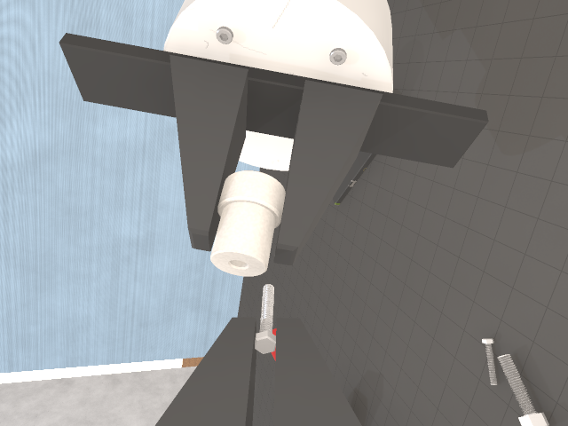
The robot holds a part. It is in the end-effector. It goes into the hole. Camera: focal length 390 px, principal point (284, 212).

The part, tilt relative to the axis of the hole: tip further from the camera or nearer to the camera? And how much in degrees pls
32 deg further
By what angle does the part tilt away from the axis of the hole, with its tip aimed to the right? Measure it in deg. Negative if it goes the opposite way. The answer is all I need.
-2
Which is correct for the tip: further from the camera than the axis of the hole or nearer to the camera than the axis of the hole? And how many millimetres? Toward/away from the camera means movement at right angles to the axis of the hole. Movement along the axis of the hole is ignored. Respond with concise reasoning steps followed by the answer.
Tip at (268, 288), hole at (238, 264)
Gap along the axis ≈ 1.7 mm
Pushed straight in, it lands at (269, 282)
Its miss has a component of 11.1 px further from the camera
Scale that way ≈ 1.52 px/mm
Offset = 11.1 / 1.52 = 7.3 mm
So: 7.3 mm further
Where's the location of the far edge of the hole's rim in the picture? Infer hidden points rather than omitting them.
(238, 268)
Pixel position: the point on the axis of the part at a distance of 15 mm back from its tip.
(266, 327)
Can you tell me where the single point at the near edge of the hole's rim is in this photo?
(238, 261)
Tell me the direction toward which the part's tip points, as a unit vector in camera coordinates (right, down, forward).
[0.00, -0.43, 0.90]
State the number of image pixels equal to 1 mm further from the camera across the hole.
1.6
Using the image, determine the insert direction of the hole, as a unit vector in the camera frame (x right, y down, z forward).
[0.14, -0.83, 0.54]
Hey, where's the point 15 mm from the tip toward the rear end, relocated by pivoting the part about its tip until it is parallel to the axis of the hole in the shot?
(259, 345)
